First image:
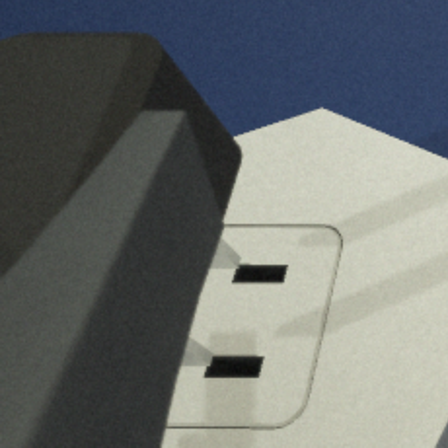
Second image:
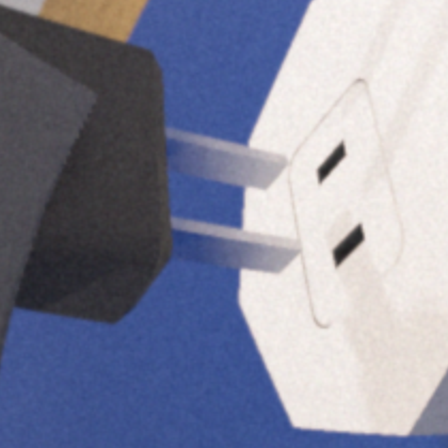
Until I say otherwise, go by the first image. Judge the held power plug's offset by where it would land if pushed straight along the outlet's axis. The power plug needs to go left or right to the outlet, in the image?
Right

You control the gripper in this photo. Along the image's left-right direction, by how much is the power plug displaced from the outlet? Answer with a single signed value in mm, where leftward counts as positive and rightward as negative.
+3.6 mm

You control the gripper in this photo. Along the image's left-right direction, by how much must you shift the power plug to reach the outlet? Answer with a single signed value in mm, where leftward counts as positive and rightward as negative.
-3.6 mm

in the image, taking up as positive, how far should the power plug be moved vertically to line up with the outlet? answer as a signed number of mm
+0.7 mm
